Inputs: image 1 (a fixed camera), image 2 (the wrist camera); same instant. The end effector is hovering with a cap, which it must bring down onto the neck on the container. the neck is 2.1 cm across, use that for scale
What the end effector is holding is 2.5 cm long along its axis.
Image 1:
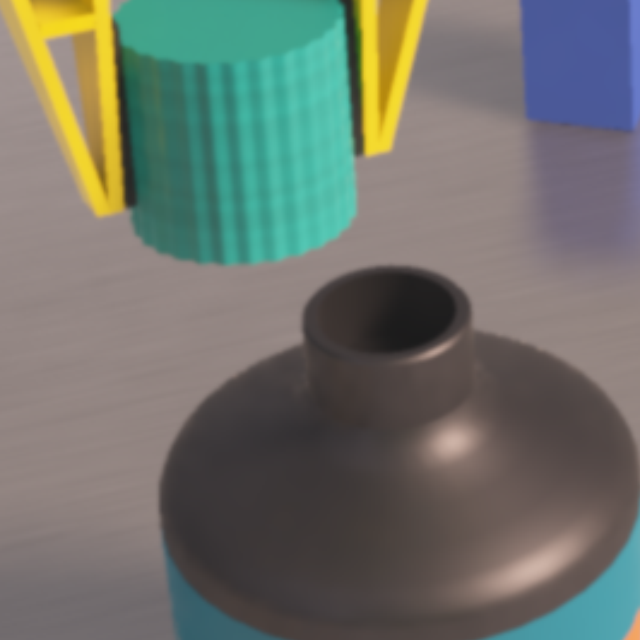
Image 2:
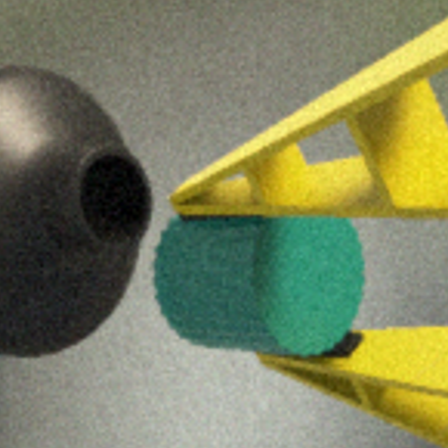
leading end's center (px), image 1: [243, 213]
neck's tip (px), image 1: [386, 312]
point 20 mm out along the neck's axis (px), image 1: [375, 175]
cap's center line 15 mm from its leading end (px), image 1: [233, 97]
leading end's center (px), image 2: [211, 273]
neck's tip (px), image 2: [114, 199]
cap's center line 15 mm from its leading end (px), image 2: [267, 273]
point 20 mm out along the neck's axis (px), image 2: [190, 190]
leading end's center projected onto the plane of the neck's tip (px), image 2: [143, 276]
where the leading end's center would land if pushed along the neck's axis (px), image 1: [257, 335]
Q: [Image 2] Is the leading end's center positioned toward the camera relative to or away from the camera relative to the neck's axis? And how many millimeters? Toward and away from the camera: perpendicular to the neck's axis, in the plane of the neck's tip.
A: away, 6 mm
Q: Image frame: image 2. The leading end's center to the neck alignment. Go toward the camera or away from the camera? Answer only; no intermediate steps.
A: toward
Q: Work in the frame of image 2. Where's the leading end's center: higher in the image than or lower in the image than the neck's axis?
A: lower
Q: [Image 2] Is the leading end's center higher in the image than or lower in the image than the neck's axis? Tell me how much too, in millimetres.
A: lower, 15 mm
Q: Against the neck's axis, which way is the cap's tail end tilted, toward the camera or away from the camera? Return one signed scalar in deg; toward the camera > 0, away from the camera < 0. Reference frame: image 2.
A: +7.4
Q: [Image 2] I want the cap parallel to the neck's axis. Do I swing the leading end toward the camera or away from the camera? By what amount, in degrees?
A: toward, 7.4°
